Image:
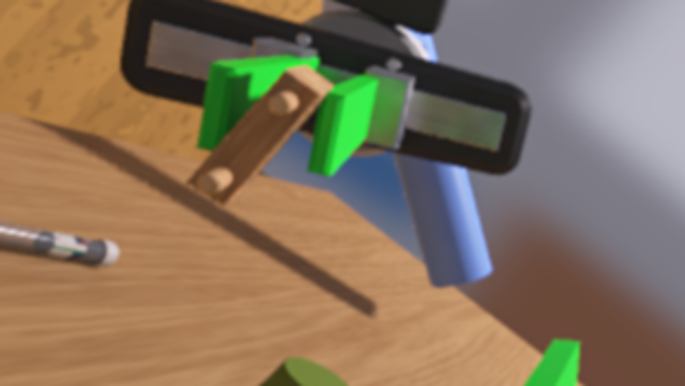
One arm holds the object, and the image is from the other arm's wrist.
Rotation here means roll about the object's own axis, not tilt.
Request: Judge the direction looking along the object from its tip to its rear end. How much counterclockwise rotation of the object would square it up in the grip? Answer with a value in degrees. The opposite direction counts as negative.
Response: +26
